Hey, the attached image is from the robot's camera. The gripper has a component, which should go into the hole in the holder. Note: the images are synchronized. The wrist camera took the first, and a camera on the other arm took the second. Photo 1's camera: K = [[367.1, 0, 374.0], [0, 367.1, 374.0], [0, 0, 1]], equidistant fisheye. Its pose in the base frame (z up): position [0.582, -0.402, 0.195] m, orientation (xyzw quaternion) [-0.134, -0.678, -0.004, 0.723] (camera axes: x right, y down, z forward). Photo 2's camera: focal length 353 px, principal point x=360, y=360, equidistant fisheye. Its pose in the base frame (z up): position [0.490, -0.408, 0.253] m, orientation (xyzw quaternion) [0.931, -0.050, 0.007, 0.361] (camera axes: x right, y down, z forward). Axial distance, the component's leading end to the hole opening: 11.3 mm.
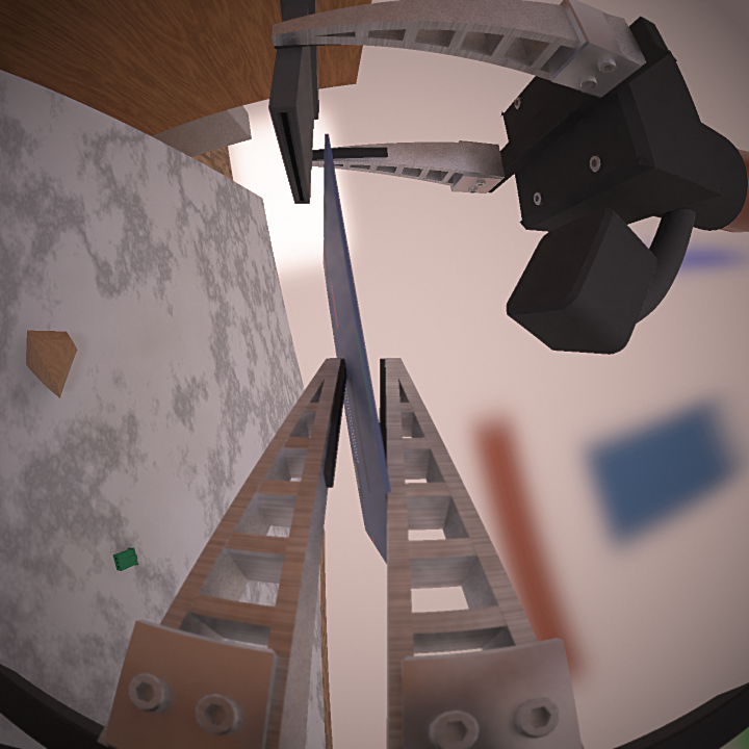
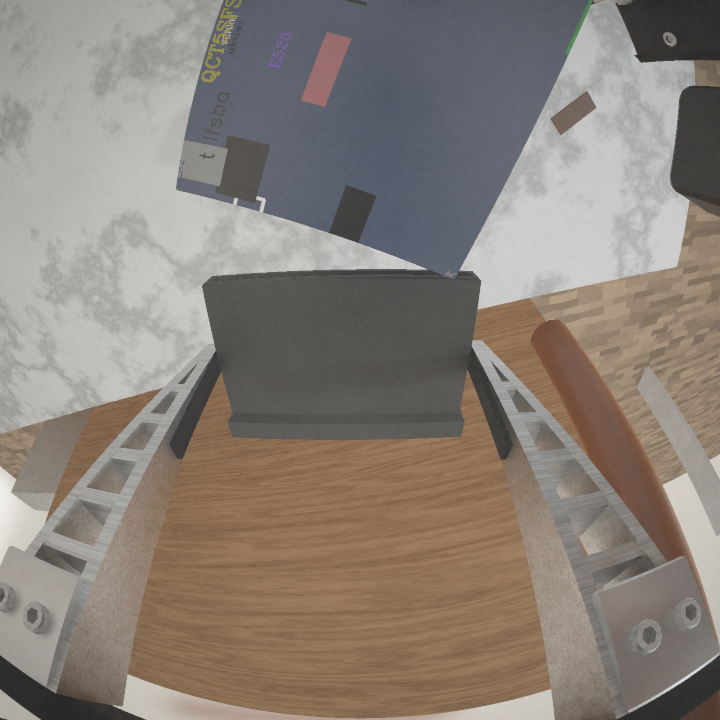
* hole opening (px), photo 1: x=294, y=168
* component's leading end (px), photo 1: x=324, y=209
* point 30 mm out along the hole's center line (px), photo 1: x=290, y=274
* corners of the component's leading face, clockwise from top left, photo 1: x=324, y=138, x=328, y=137, x=325, y=259, x=322, y=259
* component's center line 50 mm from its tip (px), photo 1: x=351, y=388
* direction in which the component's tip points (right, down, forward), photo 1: [-0.17, -0.96, 0.23]
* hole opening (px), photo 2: x=338, y=272
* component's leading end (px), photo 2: x=313, y=227
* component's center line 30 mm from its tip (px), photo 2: x=373, y=62
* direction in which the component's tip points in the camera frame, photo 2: [-0.34, 0.72, 0.60]
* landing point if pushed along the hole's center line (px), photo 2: x=316, y=287
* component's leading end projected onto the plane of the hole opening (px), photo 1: x=325, y=173

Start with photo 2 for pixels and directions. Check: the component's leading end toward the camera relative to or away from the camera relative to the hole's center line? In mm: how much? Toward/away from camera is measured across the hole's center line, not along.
toward, 8 mm

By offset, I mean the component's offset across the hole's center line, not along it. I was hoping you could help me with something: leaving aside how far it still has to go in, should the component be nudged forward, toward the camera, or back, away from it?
back

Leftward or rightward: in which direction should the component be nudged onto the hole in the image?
Rightward

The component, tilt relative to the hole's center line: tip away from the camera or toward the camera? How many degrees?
away, 10 degrees

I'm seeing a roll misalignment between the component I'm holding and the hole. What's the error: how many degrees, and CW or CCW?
2° CW

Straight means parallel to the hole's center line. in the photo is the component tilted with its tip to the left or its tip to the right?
left

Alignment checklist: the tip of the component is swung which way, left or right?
left

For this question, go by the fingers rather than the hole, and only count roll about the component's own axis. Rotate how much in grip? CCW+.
+8°

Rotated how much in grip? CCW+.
-8°
